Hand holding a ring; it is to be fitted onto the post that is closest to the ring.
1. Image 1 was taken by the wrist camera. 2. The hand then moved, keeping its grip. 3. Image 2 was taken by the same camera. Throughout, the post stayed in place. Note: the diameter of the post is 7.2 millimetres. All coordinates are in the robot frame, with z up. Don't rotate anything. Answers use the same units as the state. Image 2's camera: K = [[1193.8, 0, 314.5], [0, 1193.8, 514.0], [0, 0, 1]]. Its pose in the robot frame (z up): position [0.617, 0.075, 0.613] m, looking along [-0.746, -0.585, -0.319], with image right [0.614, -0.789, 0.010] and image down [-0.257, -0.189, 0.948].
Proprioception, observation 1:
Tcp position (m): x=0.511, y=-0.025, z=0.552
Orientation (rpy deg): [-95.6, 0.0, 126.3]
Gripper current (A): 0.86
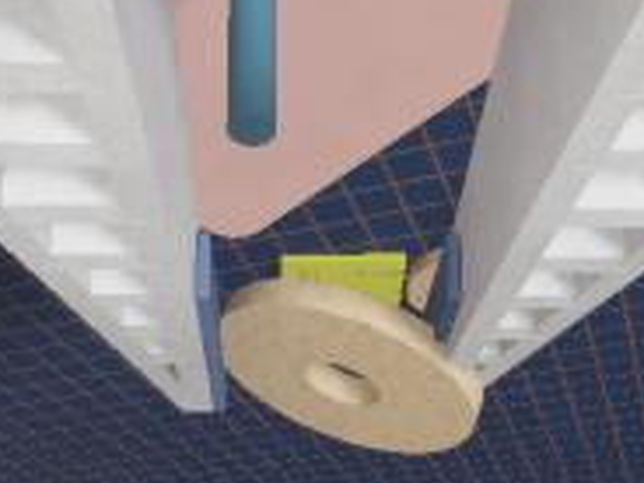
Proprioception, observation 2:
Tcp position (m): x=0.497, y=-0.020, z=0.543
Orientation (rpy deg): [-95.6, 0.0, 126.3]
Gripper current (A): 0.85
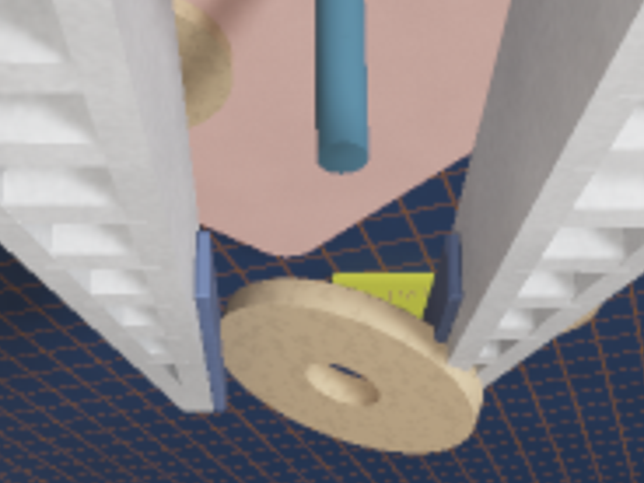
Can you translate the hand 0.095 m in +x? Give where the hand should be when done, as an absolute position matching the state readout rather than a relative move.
x=0.592, y=-0.020, z=0.543

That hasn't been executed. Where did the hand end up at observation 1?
x=0.511, y=-0.025, z=0.552

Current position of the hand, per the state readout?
x=0.497, y=-0.020, z=0.543

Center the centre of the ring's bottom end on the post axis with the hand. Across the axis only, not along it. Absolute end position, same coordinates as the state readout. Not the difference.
x=0.498, y=-0.018, z=0.543
